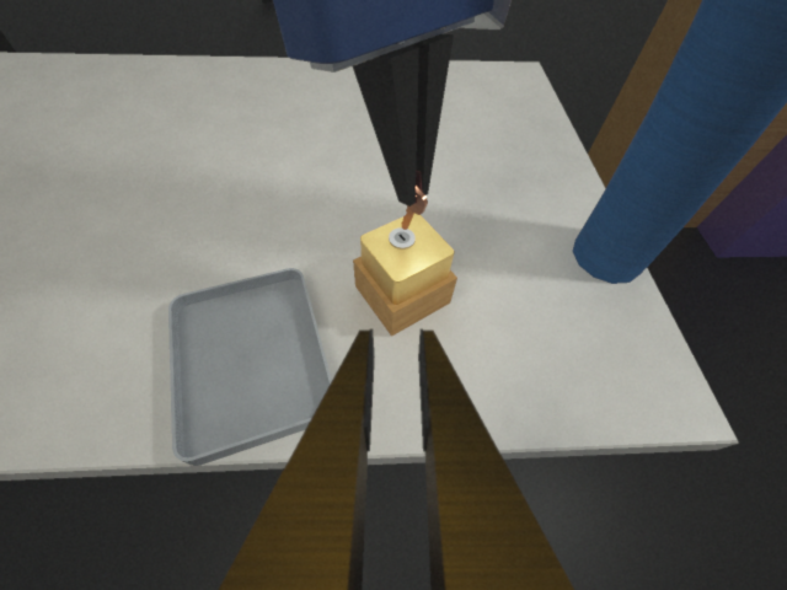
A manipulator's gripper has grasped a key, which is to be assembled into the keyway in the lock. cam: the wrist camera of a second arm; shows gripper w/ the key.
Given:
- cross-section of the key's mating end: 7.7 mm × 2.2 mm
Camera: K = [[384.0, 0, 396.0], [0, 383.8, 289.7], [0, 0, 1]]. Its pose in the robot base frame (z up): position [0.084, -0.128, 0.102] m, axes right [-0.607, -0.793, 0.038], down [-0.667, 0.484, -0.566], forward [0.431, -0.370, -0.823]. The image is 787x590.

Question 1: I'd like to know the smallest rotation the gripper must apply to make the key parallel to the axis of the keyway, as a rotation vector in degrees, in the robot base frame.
[1, 15, 0]
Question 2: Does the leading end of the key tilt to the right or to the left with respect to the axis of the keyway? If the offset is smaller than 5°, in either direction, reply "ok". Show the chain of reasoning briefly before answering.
Leading end at [403, 228]
50 mm back along its center line: [417, 191]
If it were straight, that would be at [406, 180]
The difference has a component of 11.1 px to the right
At about 1.38 px/mm, that's 11.1 / 1.38 = 8.0 mm
Its rear end leans asin(8.0 / 50) = 9° that way, so its leading end points to the left
Final answer: Left
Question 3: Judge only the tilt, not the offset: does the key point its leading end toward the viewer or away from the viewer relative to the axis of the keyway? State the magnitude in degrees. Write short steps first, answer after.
Leading end at [403, 228]
50 mm back along its center line: [417, 191]
If it were straight, that would be at [406, 180]
The difference has a component of 9.2 px toward the viewer
At about 0.92 px/mm, that's 9.2 / 0.92 = 10.0 mm
Its rear end leans asin(10.0 / 50) = 12° that way, so its leading end points away from the viewer
Final answer: Away, 12°
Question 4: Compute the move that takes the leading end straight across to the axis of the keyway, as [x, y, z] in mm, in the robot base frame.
[0.7, 0.0, 0.0]
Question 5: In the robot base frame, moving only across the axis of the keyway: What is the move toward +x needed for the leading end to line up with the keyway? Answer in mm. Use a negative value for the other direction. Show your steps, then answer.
Move to the right ≈ -0.4 mm, along [-0.66, -0.75, 0.00]
Move away from the viewer ≈ 0.5 mm, along [0.75, -0.66, 0.00]
x: -0.4 × -0.66 + 0.5 × 0.75 = 0.6 mm
Final answer: +0.6
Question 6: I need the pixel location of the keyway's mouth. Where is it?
[402, 237]
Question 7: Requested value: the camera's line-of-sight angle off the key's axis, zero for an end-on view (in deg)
33°
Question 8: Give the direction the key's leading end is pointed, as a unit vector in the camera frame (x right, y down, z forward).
[-0.18, 0.37, 0.91]
